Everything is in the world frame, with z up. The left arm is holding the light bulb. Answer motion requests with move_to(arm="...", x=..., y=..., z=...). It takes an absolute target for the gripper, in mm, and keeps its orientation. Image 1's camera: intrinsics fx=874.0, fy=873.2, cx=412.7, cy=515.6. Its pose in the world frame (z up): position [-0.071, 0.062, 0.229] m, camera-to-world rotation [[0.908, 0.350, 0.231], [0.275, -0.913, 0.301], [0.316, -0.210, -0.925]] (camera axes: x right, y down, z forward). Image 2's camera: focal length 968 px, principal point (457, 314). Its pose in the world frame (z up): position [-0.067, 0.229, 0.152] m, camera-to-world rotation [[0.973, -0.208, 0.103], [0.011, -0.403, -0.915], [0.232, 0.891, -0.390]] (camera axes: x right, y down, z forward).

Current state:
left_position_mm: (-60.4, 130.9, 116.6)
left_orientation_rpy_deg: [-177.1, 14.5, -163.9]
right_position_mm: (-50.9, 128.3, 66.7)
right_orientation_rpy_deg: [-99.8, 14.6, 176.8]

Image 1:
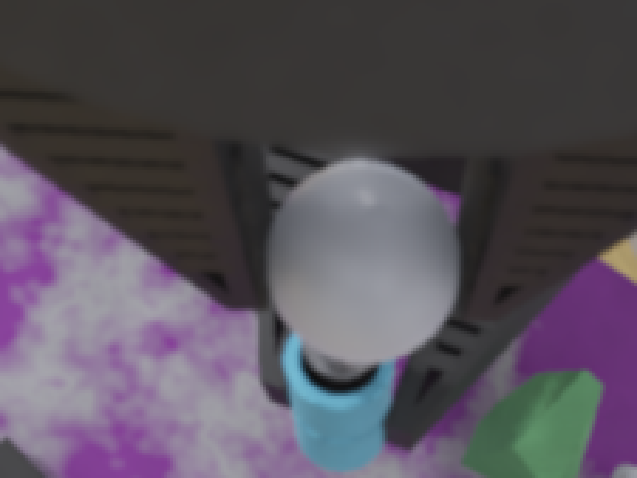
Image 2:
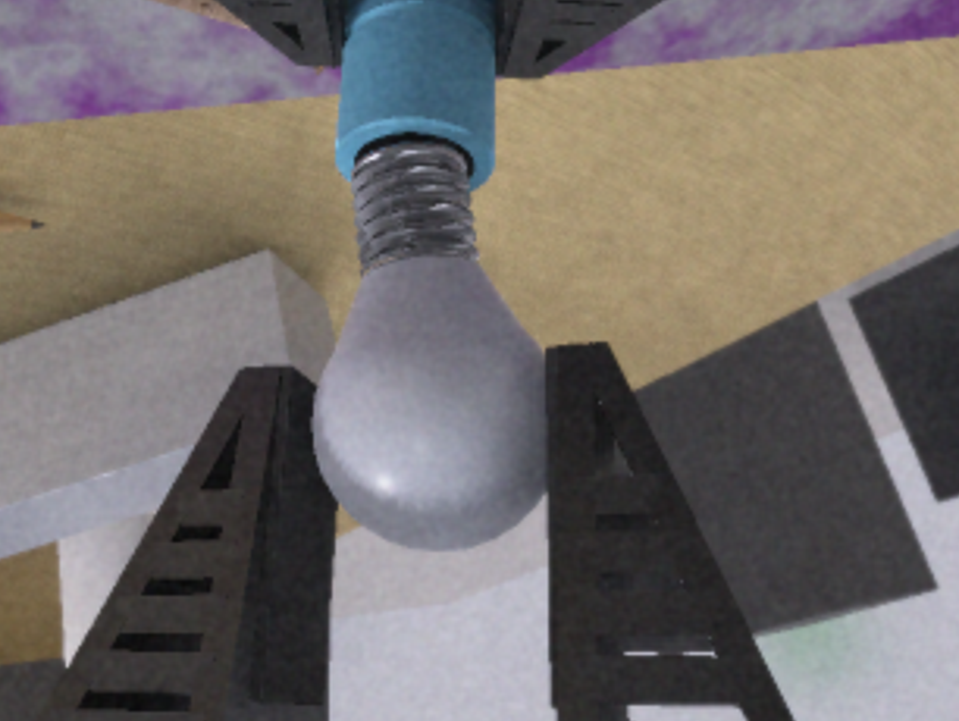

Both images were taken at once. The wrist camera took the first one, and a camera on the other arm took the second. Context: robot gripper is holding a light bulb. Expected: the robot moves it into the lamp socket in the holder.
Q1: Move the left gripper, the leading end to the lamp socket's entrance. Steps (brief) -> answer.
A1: Now at (-60.4, 130.9, 116.6)
Move by (1.1, -2.1, -1.5)
x: -60.4 + 1.1 = -59.3
y: 130.9 - 2.1 = 128.8
z: 116.6 - 1.5 = 115.1
Answer: move_to(arm="left", x=-59.3, y=128.8, z=115.1)
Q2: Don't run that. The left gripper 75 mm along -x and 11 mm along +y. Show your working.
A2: Now at (-60.4, 130.9, 116.6)
Move by (-75.0, 11.0, 0.0)
x: -60.4 - 75.0 = -135.4
y: 130.9 + 11.0 = 141.9
z: 116.6 + 0.0 = 116.6
Answer: move_to(arm="left", x=-135.4, y=141.9, z=116.6)
